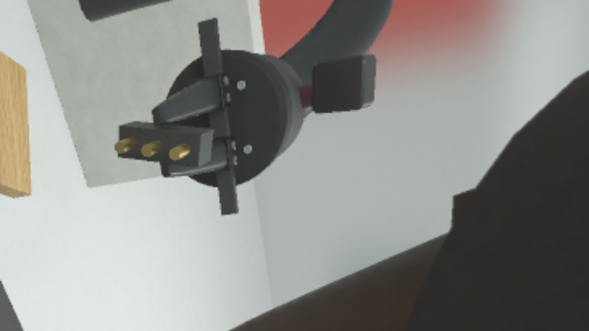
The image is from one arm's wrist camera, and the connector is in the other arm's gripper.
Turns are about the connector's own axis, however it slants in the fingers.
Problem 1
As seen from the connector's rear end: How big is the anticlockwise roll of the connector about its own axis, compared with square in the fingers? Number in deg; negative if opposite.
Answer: 15

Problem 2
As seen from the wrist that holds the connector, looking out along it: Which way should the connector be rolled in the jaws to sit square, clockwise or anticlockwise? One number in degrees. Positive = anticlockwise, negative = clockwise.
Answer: -15

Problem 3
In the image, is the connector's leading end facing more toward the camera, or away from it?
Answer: Toward
